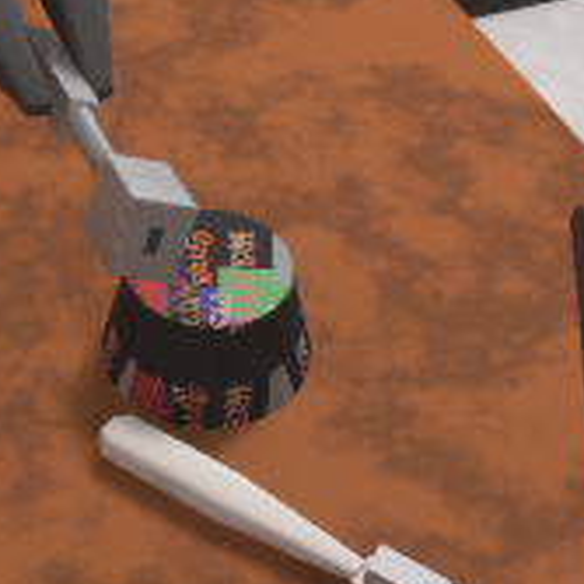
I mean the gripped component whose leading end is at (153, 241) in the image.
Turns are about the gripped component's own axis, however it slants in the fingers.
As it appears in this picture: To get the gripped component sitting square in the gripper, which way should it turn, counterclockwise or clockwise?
counterclockwise
